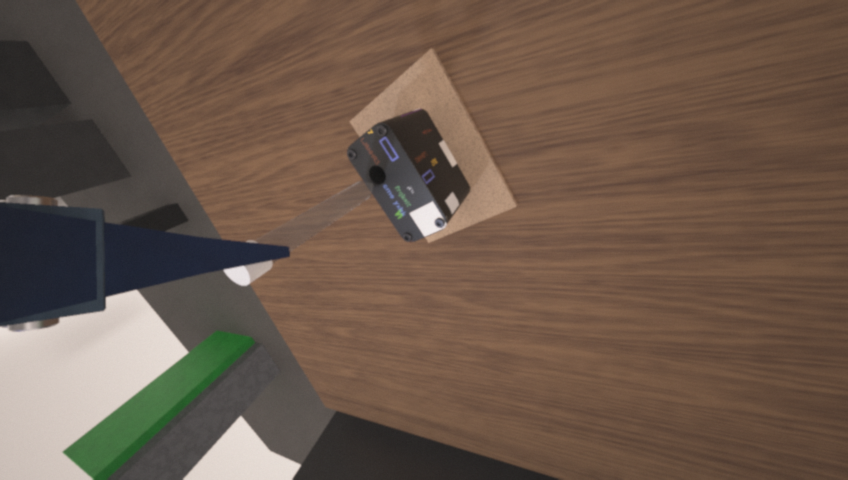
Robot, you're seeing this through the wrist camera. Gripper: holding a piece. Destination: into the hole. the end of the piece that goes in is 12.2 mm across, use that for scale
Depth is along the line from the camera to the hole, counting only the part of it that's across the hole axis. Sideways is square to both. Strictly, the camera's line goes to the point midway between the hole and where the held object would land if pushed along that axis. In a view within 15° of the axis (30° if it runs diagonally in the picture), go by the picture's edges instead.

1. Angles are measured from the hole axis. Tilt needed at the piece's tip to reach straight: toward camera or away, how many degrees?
Toward, 2°
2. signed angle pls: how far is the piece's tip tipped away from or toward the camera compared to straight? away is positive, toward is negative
+2°
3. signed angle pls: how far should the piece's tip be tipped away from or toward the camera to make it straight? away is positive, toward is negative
-2°
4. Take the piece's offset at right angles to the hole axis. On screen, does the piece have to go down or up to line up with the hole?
Up
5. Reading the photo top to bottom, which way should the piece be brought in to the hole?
Toward the top
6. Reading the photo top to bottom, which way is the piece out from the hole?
Toward the bottom
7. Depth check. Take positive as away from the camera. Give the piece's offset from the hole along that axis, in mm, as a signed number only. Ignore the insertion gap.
+8.5
